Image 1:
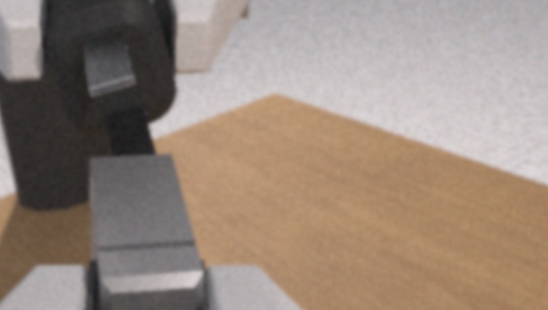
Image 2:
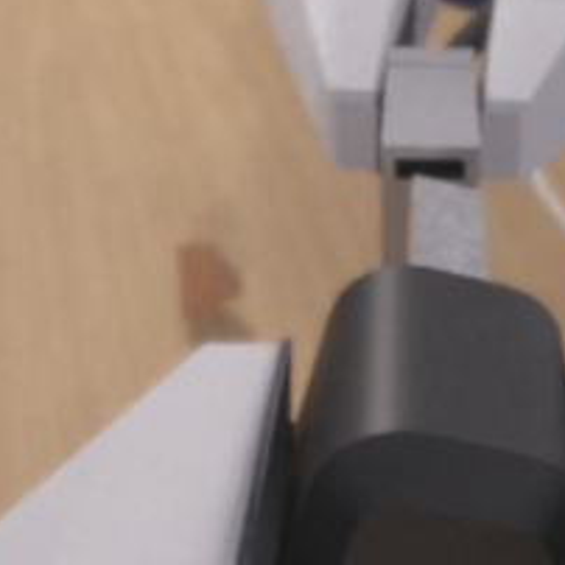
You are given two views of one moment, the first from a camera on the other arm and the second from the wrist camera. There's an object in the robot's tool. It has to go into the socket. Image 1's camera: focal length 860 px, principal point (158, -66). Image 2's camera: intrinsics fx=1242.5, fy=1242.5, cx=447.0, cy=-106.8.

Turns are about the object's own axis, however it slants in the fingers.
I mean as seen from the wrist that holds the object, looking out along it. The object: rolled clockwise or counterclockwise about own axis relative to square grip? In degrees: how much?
15.1° clockwise
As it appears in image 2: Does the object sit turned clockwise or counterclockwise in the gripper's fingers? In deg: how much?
15.1° clockwise
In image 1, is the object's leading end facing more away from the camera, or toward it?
Toward
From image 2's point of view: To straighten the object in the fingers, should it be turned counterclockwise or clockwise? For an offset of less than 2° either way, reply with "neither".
Counterclockwise
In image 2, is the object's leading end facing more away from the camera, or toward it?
Away
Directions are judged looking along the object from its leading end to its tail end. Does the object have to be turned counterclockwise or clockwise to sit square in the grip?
Clockwise
